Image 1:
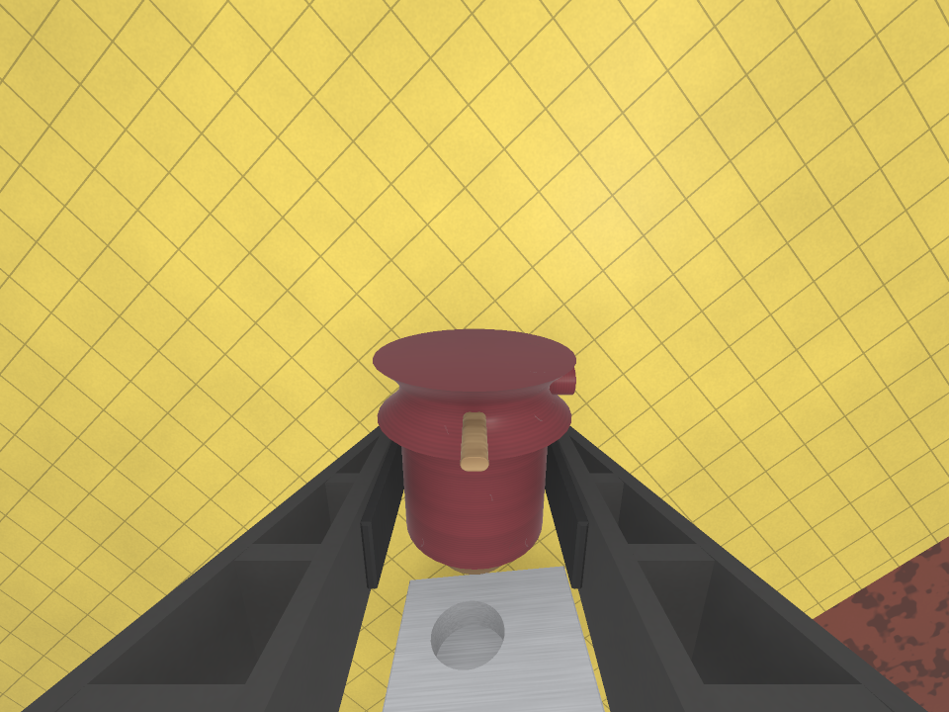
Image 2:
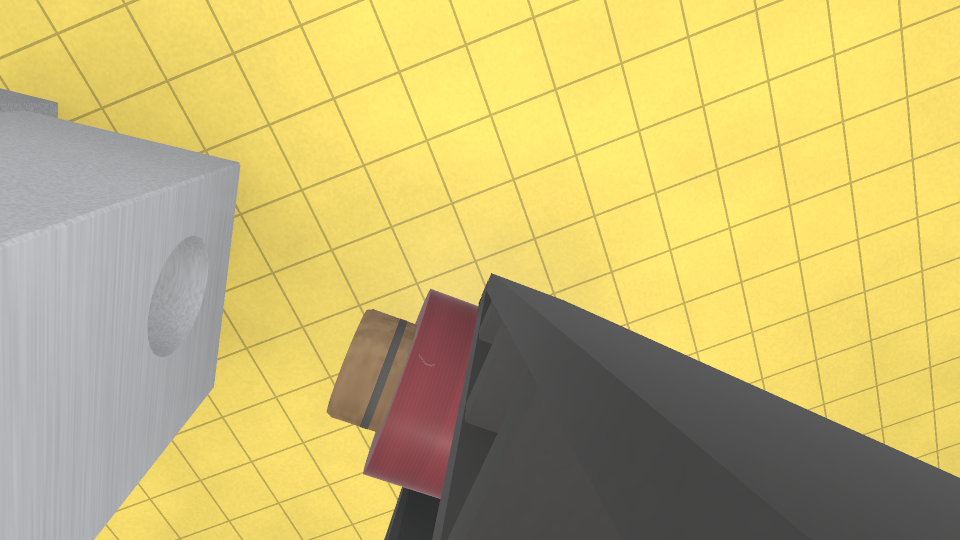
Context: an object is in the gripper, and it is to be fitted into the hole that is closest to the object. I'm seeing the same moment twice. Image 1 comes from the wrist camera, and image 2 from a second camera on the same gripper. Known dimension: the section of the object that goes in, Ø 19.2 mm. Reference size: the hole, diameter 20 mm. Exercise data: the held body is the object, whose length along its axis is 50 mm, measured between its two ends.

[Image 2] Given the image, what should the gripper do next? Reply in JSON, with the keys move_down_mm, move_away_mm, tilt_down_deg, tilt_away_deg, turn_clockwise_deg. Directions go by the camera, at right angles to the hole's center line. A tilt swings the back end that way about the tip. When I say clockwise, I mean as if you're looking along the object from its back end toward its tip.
{"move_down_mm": -5.0, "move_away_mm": -1.7, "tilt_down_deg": -8, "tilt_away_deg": 0, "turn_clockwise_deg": 0}
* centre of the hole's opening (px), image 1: [467, 632]
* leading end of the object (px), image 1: [474, 544]
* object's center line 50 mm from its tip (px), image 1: [474, 353]
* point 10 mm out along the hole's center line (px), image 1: [463, 602]
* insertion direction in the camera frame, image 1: [0.12, 0.96, 0.24]
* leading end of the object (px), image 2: [347, 360]
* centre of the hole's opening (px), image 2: [181, 295]
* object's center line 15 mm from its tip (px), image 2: [430, 388]
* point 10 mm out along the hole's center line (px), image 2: [244, 308]
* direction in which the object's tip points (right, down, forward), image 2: [-0.93, -0.35, -0.11]
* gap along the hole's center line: 28.1 mm
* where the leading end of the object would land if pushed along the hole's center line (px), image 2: [175, 326]
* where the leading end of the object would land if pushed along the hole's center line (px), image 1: [486, 633]

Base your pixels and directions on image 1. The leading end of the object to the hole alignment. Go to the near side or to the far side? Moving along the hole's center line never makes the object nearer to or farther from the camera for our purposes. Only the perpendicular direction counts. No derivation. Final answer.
far side

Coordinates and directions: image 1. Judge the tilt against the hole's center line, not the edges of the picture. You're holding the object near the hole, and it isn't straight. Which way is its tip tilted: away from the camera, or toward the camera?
away

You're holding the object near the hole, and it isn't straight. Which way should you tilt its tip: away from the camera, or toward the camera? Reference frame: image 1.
toward
